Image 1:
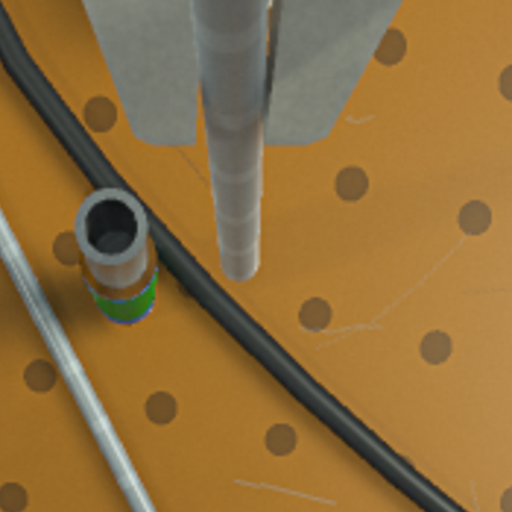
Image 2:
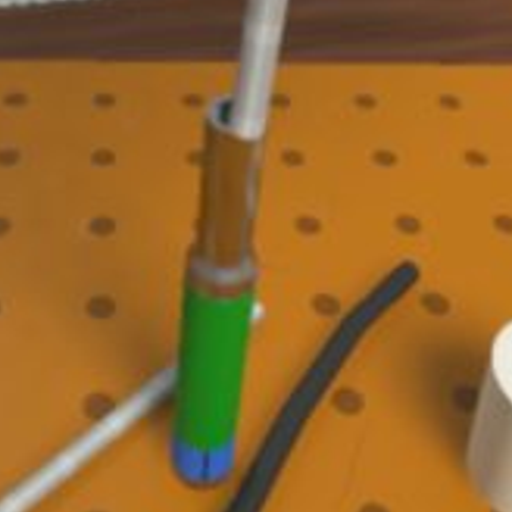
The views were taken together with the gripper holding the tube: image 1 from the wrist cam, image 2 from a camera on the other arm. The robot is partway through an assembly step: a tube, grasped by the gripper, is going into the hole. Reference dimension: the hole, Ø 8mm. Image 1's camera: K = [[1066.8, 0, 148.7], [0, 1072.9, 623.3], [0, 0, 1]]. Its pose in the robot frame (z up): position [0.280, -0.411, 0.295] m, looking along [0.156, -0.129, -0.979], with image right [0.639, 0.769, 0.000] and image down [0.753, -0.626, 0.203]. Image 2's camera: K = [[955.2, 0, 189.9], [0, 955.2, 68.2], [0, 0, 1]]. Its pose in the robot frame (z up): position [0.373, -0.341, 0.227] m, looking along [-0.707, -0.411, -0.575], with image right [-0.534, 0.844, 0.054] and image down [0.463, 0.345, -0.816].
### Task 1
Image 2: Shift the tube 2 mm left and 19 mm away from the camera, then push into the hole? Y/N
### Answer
No. Swing the tube's upper end 3° left and 7° towards the camera, pivoting on its tip. Then make that move, and push it straight in.
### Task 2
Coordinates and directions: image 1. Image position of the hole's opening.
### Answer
(110, 227)
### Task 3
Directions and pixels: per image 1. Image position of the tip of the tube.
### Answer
(239, 262)
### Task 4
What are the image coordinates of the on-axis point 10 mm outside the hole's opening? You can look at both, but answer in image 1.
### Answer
(108, 215)
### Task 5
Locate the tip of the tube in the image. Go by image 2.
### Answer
(245, 129)
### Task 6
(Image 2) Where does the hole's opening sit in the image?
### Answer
(237, 113)
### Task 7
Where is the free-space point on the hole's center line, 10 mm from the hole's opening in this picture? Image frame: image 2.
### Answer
(242, 65)
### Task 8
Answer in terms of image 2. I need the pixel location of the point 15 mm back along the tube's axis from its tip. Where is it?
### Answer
(261, 38)
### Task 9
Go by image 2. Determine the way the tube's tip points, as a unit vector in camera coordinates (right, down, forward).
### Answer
[-0.12, 0.87, 0.47]
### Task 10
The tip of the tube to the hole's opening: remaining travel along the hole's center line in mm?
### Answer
12 mm
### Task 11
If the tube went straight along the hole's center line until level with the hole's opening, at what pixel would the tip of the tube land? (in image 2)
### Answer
(238, 190)
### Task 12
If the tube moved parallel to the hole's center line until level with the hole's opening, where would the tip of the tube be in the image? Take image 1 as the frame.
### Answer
(233, 272)
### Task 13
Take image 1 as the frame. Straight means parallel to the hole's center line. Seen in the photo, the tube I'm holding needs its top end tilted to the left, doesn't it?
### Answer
No
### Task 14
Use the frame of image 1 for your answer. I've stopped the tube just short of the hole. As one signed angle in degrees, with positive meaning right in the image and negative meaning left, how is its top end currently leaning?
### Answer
-5°
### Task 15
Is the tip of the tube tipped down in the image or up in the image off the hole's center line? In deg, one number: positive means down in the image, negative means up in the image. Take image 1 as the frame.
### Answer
+5
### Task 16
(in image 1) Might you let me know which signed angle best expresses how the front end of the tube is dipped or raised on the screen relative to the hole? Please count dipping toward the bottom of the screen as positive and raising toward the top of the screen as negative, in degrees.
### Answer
+5°
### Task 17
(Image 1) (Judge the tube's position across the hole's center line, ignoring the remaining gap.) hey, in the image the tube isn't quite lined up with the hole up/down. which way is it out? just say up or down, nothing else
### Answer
down
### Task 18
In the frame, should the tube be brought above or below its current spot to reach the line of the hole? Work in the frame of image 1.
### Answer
Above
